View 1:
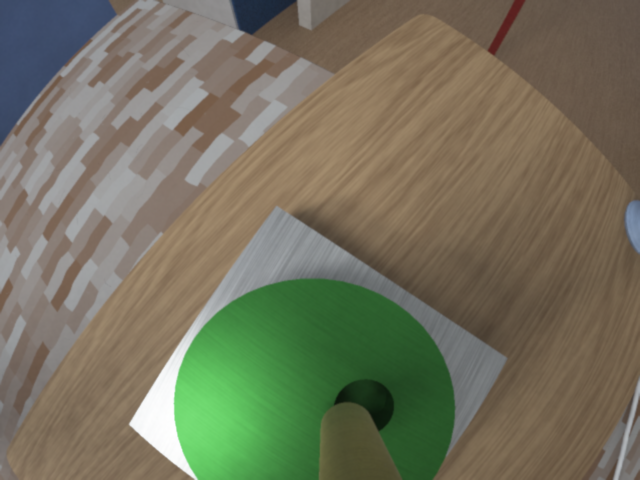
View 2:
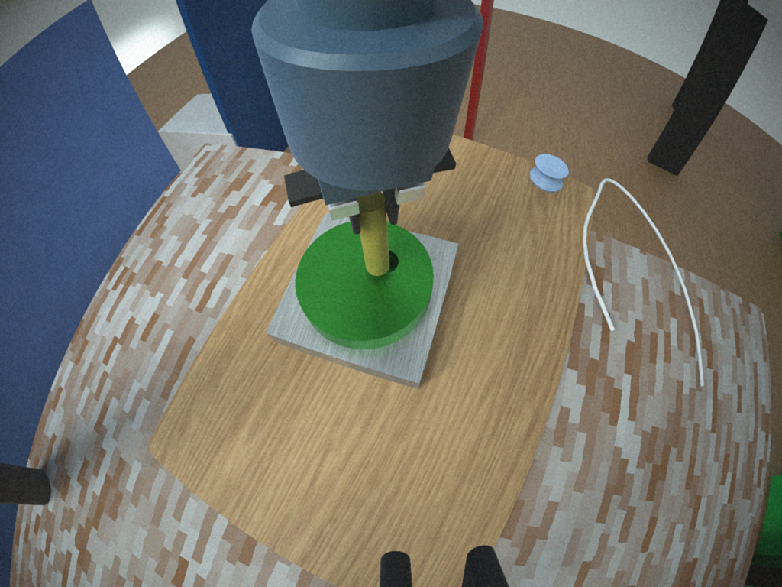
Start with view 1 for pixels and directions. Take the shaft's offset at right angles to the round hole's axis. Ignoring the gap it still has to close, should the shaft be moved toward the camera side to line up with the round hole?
Yes
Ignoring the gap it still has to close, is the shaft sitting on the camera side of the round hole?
No
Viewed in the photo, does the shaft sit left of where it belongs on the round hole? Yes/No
Yes
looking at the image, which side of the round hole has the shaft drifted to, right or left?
left
